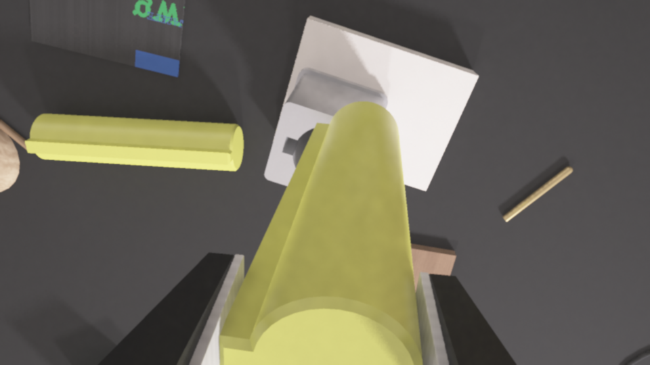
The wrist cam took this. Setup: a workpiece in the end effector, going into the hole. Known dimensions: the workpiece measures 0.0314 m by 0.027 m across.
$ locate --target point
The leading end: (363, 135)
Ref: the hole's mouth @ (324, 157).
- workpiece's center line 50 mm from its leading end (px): (356, 189)
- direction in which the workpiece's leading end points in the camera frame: [0.12, -0.40, 0.91]
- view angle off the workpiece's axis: 18 degrees
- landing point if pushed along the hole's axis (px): (363, 123)
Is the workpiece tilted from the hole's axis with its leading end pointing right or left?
right
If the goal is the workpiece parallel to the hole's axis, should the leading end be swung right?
no
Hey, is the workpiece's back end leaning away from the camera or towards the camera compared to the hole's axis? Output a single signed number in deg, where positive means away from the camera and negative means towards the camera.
-1
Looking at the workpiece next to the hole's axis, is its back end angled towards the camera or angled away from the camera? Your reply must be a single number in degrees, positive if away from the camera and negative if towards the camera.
-1
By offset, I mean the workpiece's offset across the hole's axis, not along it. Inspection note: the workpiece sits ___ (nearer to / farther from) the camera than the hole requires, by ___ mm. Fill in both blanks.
Nearer to, 17.0 mm
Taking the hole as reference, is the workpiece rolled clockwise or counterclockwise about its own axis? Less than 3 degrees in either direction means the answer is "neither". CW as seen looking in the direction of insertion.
counterclockwise
